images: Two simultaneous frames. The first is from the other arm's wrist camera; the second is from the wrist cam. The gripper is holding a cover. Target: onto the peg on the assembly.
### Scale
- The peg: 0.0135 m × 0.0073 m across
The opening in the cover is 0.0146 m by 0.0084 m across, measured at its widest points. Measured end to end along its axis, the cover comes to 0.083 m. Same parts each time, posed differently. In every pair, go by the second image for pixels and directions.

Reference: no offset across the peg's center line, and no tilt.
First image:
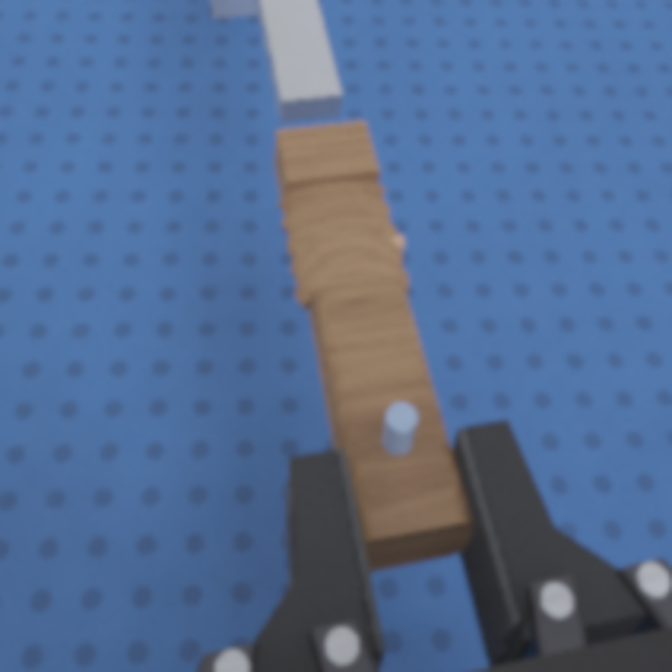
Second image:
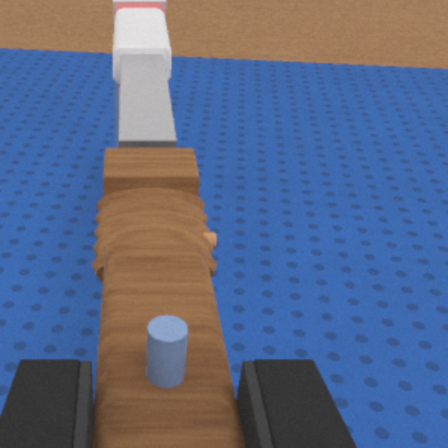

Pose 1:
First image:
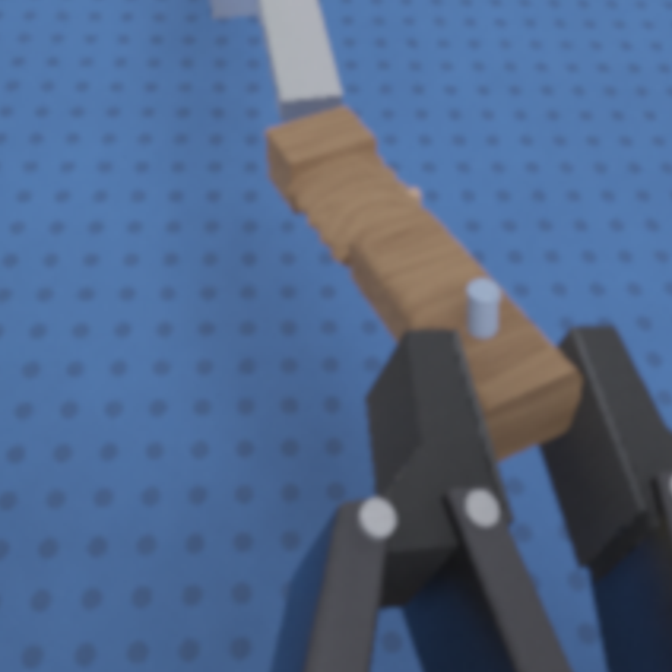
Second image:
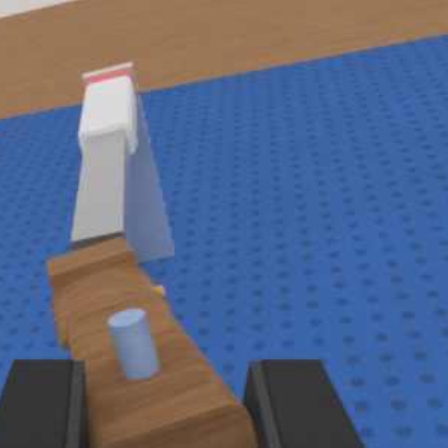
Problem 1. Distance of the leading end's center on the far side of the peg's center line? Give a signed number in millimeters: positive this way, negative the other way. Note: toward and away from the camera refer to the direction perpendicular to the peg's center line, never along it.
2.1

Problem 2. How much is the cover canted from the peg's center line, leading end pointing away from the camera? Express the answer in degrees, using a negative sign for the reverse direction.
19

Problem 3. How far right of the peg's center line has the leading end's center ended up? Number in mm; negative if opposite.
-1.5

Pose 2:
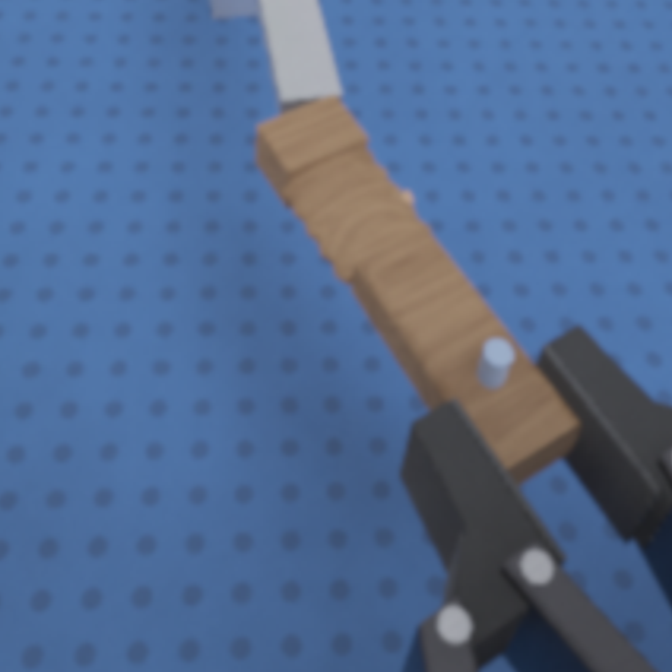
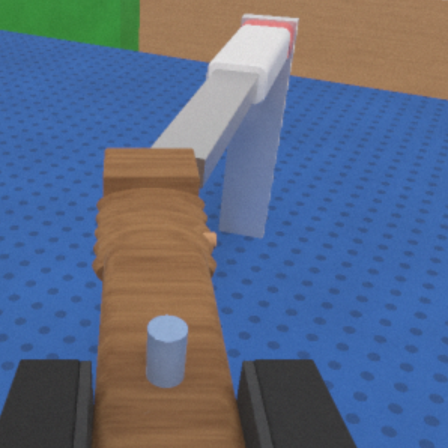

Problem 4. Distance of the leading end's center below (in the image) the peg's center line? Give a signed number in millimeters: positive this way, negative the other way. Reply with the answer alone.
-0.3

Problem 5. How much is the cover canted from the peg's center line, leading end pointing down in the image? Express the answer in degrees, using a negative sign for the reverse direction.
-1

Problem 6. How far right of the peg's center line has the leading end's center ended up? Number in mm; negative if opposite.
-4.5

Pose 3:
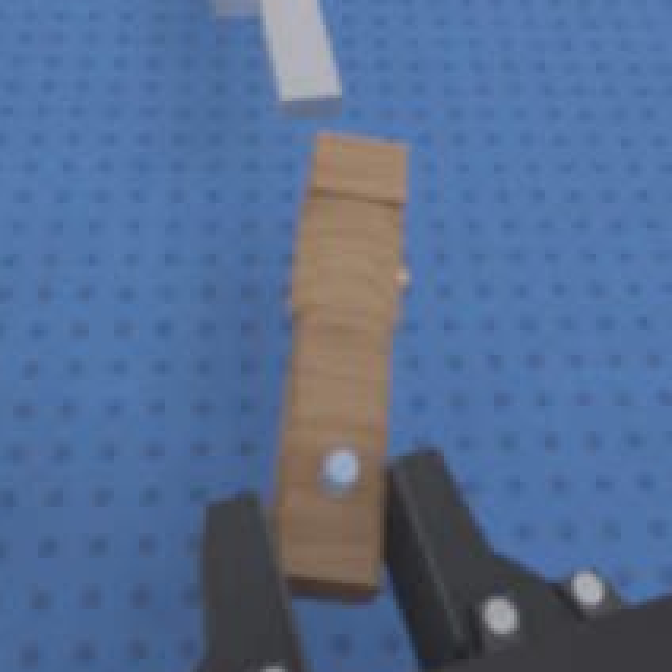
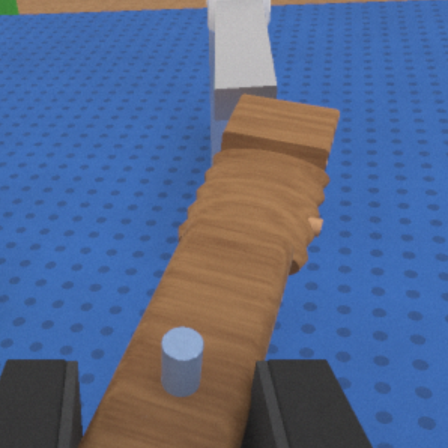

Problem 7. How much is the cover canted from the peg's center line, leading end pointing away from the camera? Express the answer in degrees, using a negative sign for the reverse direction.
-4

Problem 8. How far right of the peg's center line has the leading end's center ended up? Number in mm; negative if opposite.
7.4

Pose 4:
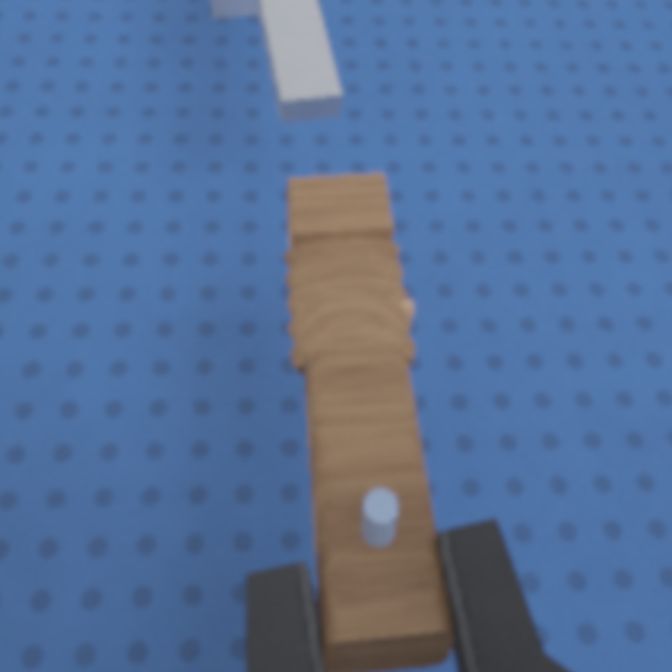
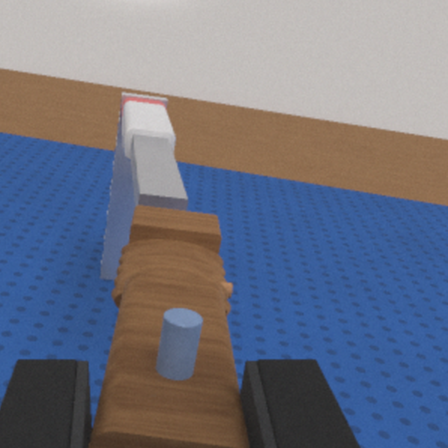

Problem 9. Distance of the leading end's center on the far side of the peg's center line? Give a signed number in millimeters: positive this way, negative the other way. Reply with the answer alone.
-2.9

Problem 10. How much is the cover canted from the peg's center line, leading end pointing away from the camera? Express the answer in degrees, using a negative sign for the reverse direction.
4

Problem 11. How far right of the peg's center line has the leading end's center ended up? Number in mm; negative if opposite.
1.2
